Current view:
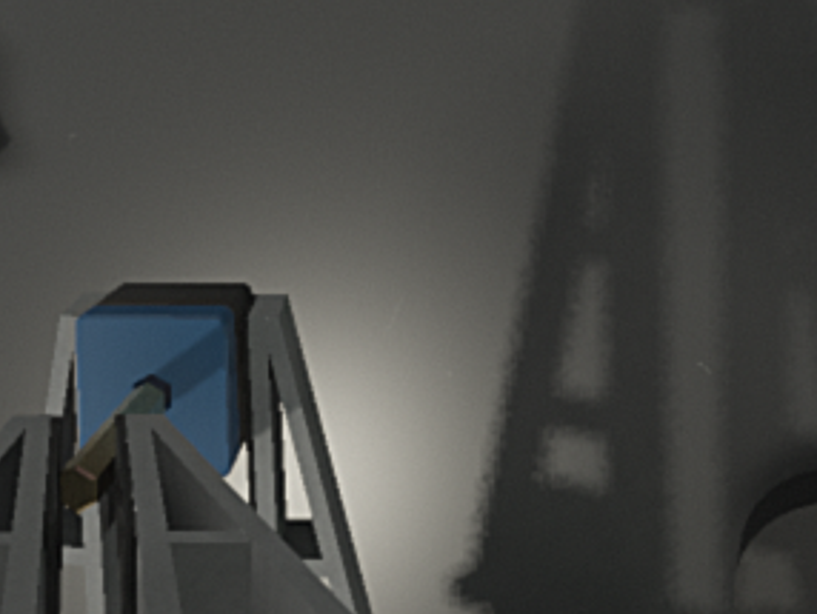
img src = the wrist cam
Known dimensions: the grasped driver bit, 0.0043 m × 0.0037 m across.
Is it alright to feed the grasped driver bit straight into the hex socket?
Yes. It's lined up and straight, so push it straight in.
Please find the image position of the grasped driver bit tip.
(148, 401)
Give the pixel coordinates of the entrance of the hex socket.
(152, 395)
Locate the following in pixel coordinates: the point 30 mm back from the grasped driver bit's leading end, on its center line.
(82, 482)
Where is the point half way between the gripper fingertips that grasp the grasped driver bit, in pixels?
(88, 476)
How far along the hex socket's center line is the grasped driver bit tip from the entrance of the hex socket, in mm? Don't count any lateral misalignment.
2.3 mm
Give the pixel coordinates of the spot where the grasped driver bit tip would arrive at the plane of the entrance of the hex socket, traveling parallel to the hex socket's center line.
(152, 396)
